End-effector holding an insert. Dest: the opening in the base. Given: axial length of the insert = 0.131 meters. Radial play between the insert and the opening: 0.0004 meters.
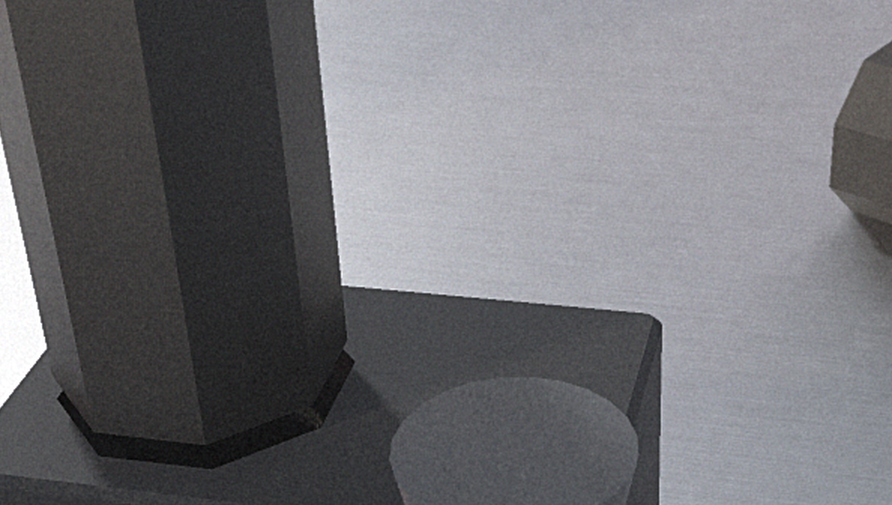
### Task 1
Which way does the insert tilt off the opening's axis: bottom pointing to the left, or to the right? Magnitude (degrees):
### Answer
0°
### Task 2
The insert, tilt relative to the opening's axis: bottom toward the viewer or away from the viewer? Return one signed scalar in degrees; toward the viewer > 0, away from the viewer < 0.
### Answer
0
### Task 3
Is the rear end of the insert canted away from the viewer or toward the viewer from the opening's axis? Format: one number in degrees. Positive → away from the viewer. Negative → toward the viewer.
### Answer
0
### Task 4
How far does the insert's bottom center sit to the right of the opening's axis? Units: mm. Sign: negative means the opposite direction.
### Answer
-0.3
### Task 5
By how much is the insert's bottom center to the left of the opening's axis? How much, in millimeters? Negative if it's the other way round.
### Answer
0.3
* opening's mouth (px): (207, 379)
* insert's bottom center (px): (201, 357)
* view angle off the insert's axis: 56°
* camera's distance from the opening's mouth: 24.3 cm
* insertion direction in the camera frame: [0.04, 0.82, 0.56]
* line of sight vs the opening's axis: 56°
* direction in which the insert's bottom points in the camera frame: [0.04, 0.82, 0.57]
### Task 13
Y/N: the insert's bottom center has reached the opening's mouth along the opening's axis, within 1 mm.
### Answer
no
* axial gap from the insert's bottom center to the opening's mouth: 3.6 mm
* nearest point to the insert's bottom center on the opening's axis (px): (203, 358)
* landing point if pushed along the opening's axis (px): (204, 379)
